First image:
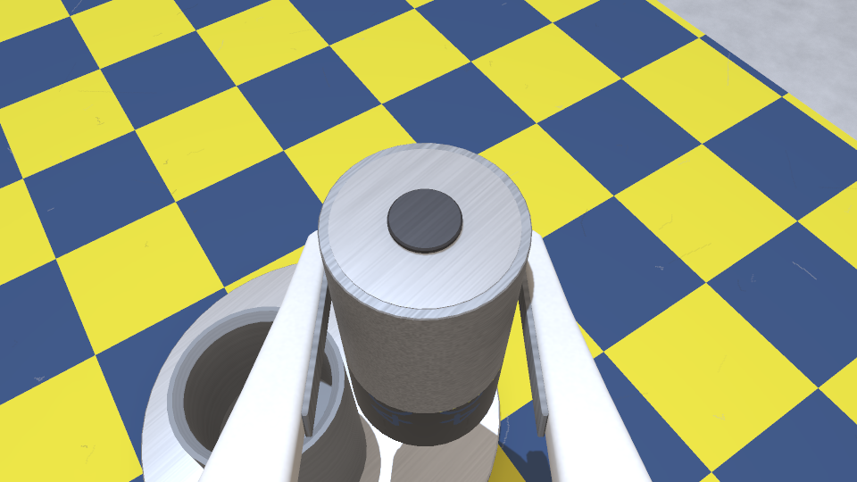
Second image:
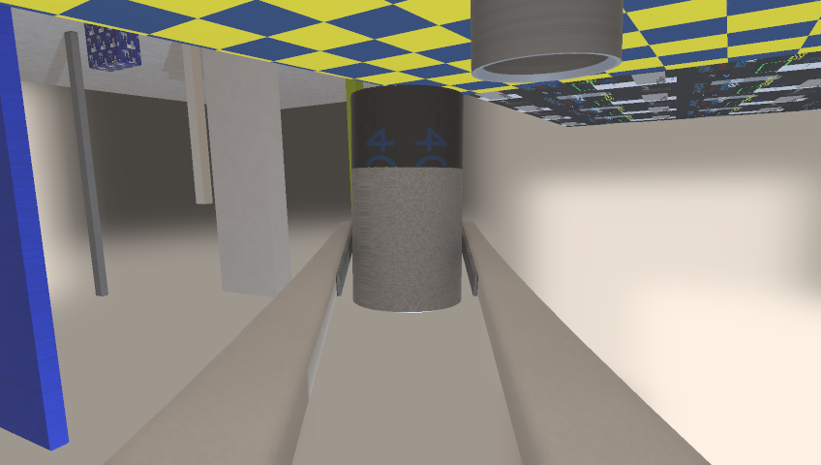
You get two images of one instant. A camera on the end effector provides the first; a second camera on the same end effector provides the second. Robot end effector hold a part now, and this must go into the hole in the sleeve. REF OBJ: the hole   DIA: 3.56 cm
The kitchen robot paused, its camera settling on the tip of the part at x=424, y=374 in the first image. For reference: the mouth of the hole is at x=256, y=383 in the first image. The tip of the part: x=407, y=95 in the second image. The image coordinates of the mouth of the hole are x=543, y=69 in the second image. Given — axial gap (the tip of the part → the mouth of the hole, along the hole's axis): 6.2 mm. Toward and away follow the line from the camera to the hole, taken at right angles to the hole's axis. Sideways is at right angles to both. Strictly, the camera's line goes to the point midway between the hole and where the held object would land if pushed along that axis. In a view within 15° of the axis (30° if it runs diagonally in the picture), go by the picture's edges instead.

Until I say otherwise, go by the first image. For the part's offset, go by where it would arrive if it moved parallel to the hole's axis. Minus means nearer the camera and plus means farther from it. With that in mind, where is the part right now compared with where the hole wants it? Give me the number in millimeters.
-15 mm

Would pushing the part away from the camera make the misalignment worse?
No

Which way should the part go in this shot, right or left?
It should go left.

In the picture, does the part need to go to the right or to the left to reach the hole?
It needs to go to the left.

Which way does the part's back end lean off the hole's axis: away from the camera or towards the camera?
Towards

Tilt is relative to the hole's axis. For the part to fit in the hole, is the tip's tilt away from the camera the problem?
Yes

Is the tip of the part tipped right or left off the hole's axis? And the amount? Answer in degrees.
Left, 1.0°

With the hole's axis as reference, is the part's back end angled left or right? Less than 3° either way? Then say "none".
none
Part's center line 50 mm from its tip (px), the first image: x=424, y=260
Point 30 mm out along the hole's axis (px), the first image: x=221, y=323
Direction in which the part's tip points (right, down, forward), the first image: [0.00, 0.55, 0.84]
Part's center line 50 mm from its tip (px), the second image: x=407, y=264
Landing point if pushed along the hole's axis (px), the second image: x=406, y=73
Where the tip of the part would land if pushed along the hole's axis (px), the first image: x=425, y=385
